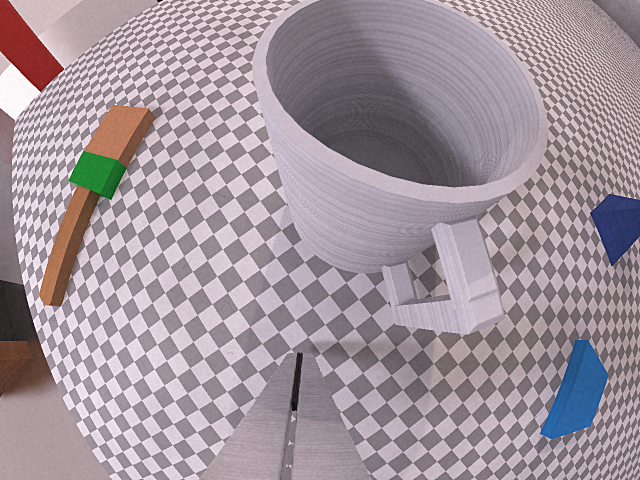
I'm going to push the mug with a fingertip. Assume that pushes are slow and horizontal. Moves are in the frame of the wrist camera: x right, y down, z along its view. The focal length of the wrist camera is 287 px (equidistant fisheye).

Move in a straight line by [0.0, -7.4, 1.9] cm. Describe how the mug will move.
It slides, and turns clockwise by about 20° (seen from above).
